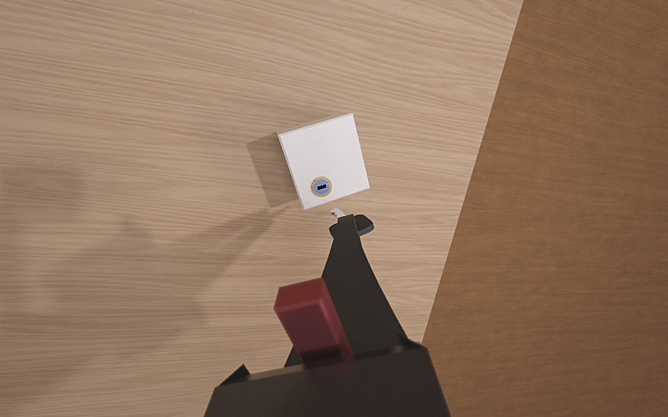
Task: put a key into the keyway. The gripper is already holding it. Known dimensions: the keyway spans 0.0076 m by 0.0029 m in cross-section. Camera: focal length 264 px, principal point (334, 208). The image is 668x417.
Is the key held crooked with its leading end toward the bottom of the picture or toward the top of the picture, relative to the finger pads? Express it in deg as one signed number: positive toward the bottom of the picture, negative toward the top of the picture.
+6

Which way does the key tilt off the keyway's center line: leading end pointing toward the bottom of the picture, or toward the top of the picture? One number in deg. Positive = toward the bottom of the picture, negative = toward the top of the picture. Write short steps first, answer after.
Leading end at (333, 210)
10 mm back along its center line: (336, 213)
If it were straight, that would be at (336, 214)
The difference has a component of 0.8 px toward the top of the picture
At about 1.22 px/mm, that's 0.8 / 1.22 = 0.7 mm
Its back end leans asin(0.7 / 10) = 4° that way, so its leading end points toward the bottom of the picture
Final answer: +4

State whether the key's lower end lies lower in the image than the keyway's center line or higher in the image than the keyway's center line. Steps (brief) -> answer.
Leading end at (333, 210), keyway at (321, 187)
Gap along the axis ≈ 11.5 mm
Pushed straight in, it lands at (330, 205)
Its miss has a component of 19.3 px toward the bottom of the picture
Scale that way ≈ 1.15 px/mm
Offset = 19.3 / 1.15 = 16.8 mm
Final answer: Lower
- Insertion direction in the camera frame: [-0.22, -0.31, 0.93]
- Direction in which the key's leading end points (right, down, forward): [-0.24, -0.25, 0.94]
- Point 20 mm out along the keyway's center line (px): (326, 193)
